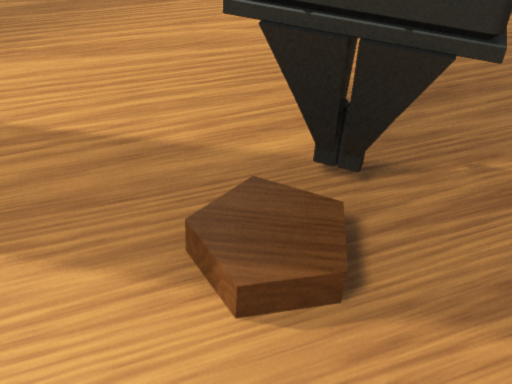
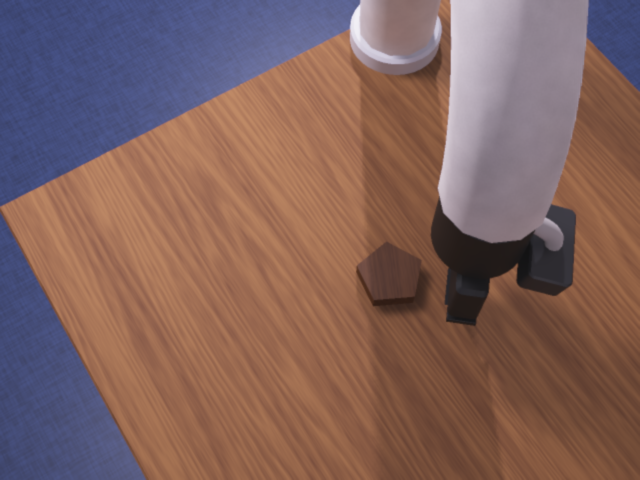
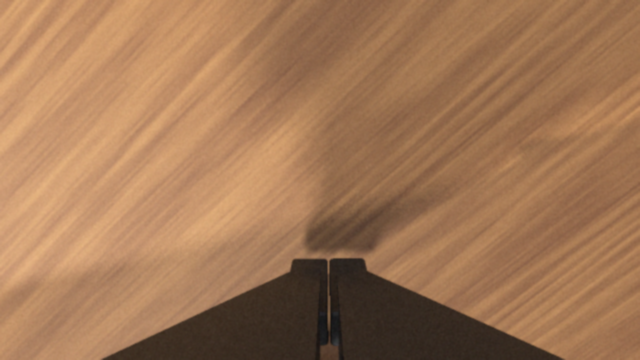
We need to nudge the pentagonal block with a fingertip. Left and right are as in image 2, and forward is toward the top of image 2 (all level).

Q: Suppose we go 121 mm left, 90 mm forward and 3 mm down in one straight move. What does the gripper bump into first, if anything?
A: The pentagonal block
